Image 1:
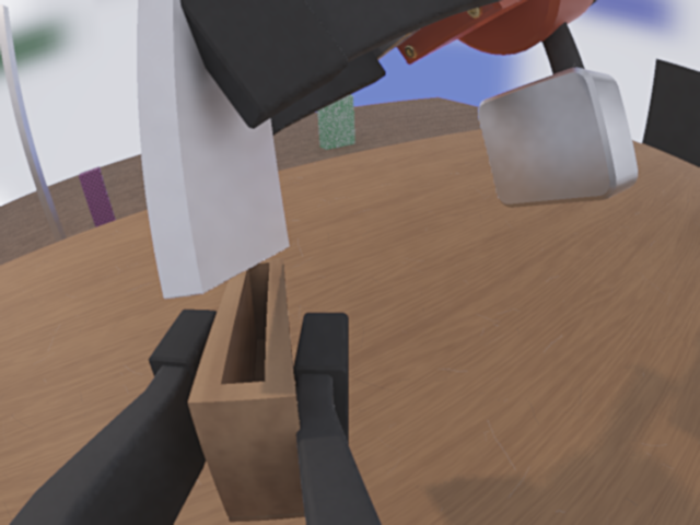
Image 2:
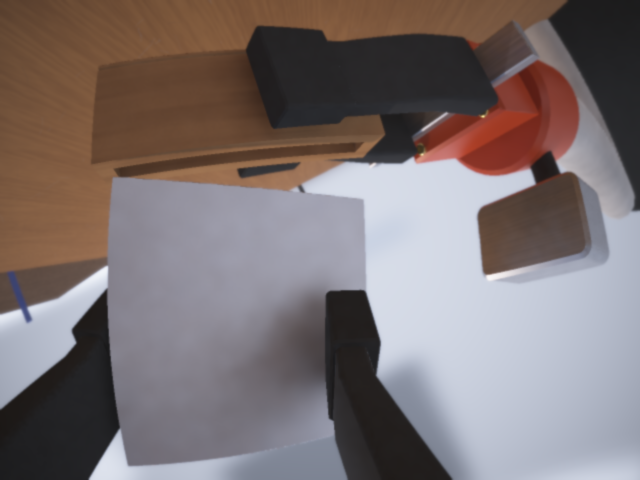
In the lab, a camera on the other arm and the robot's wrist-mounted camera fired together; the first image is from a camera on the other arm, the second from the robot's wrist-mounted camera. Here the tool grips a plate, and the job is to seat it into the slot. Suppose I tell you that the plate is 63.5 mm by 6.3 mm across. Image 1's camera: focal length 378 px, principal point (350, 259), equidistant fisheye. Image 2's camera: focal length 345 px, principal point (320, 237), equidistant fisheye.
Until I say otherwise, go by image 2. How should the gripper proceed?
Swing the plate's tail end 10.3° right and 4.0° toward the camera, pivoting on its leading end. Turn it 11.5° counterclockwise, as seen from its tail end. Then push it straight in.

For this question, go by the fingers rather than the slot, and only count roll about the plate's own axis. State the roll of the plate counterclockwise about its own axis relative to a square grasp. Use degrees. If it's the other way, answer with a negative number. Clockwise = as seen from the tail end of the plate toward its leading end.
-26.6
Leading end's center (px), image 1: (248, 263)
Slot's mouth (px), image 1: (252, 302)
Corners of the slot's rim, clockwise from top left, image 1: (248, 264), (269, 262), (265, 381), (220, 384)
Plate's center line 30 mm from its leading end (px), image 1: (228, 127)
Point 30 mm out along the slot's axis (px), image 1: (240, 164)
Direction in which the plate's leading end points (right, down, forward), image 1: [0.15, 0.98, 0.13]
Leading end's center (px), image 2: (247, 190)
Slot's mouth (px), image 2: (243, 156)
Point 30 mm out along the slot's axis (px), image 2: (263, 276)
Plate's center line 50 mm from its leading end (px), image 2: (251, 397)
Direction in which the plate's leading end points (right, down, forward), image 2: [-0.02, -0.99, 0.10]
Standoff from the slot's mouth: 9 mm
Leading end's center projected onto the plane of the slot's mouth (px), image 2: (242, 156)
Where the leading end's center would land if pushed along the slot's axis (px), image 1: (252, 302)
